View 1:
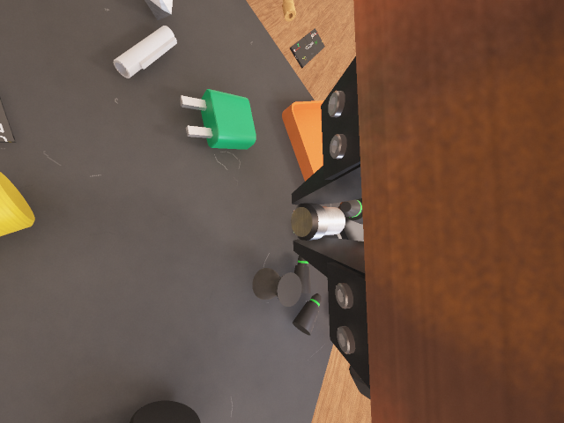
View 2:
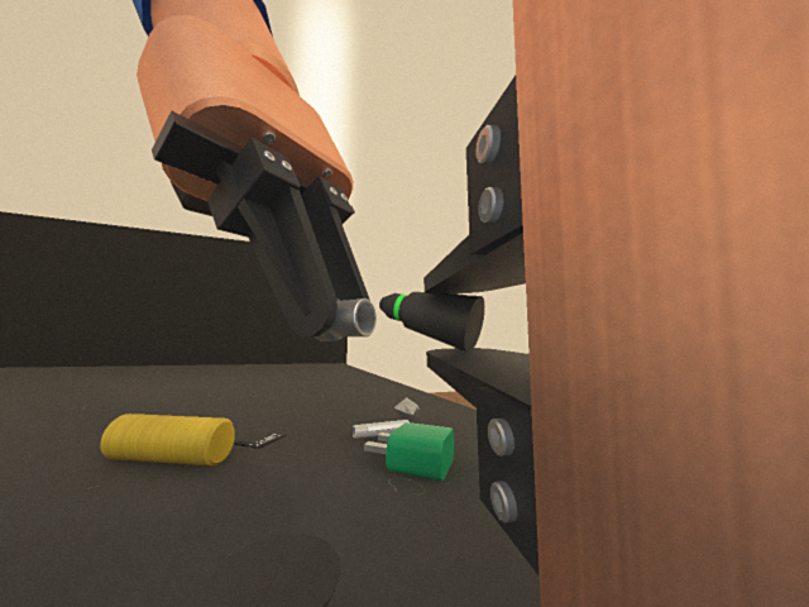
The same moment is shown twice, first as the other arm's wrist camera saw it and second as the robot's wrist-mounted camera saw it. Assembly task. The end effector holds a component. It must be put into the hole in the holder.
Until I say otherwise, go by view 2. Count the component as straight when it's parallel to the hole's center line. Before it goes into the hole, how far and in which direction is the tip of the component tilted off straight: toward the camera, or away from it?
2° away from the camera
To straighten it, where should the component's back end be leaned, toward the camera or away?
It should be leaned away from the camera.
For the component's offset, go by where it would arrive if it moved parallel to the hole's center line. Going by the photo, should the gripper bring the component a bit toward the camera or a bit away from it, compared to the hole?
A bit toward the camera, 8 mm.
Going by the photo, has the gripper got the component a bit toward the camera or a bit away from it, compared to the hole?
A bit away from the camera, 8 mm.
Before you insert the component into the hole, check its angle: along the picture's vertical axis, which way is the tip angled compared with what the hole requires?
Up
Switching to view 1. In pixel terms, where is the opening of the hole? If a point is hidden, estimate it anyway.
(333, 220)
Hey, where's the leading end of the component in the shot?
(345, 206)
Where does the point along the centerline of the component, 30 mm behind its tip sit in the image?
(361, 209)
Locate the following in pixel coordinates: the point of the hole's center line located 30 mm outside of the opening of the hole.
(362, 219)
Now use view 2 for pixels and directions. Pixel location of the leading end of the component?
(383, 303)
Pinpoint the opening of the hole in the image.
(366, 317)
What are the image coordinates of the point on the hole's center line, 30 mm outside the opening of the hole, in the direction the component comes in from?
(439, 314)
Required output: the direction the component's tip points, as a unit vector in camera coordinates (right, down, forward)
[-0.83, -0.21, 0.52]
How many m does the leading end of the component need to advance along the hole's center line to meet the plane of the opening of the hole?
0.003 m
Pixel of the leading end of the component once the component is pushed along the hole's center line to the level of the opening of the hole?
(376, 304)
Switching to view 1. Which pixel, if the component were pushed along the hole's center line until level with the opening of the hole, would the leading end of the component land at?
(342, 206)
